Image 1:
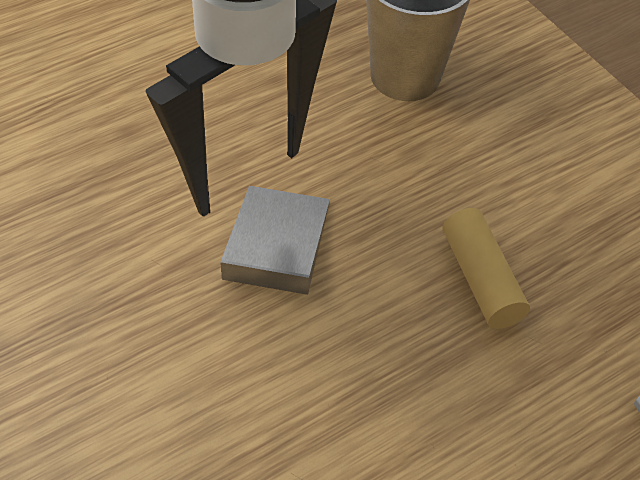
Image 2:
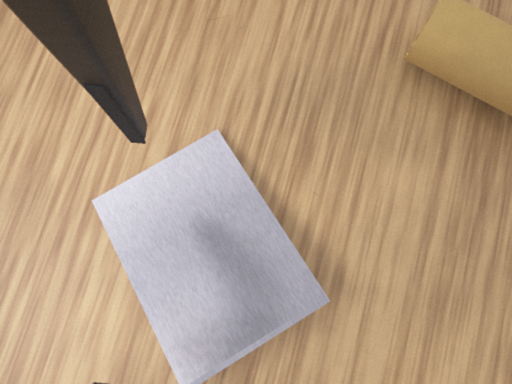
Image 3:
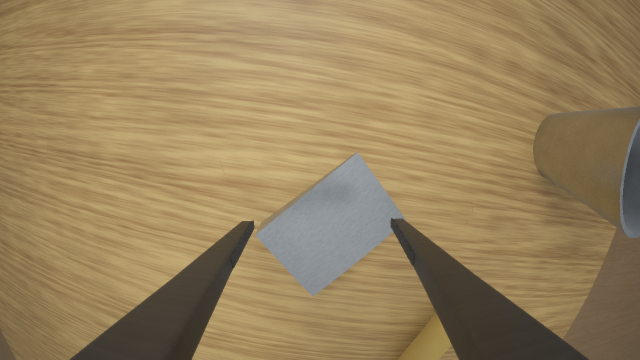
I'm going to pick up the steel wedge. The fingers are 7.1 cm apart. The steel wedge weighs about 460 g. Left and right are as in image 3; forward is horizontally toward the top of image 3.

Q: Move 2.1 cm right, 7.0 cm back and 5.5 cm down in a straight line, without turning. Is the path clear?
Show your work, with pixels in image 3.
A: Path of the gripper's tip: (322, 224) to (348, 279)
Height above the table: 5.0 cm to -0.5 cm
After 4.9 cm, a finger hits the steel wedge at (284, 262).
Answer: No
